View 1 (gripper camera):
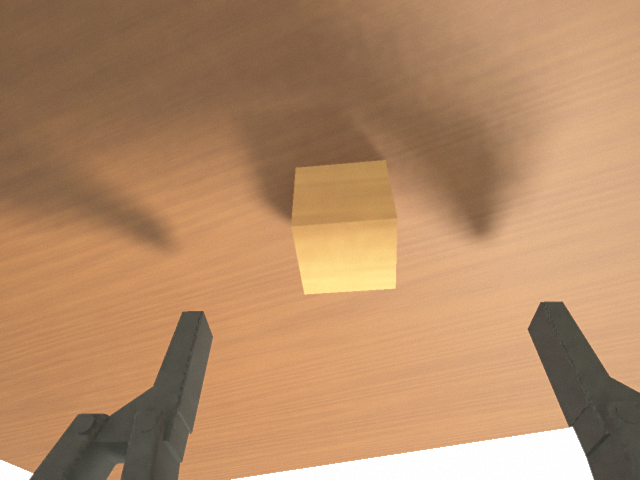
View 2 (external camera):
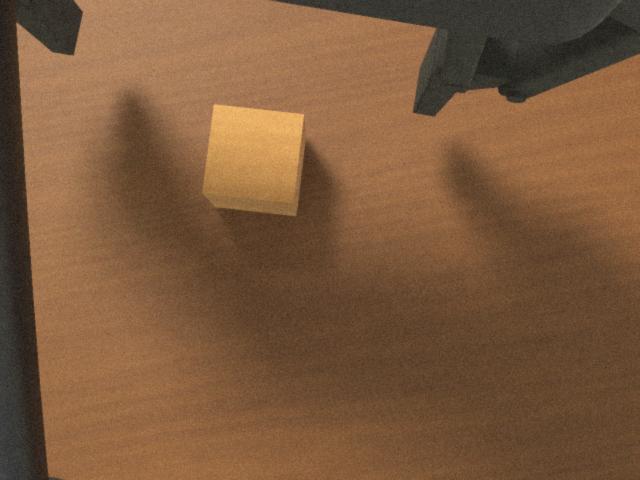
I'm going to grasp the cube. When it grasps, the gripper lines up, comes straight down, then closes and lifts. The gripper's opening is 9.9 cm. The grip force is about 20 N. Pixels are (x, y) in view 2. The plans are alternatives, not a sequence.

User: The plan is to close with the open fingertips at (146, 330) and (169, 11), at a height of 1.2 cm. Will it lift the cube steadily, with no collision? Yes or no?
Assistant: No

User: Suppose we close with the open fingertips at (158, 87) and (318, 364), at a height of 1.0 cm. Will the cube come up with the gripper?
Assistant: No

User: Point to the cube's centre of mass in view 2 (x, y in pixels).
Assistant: (257, 163)
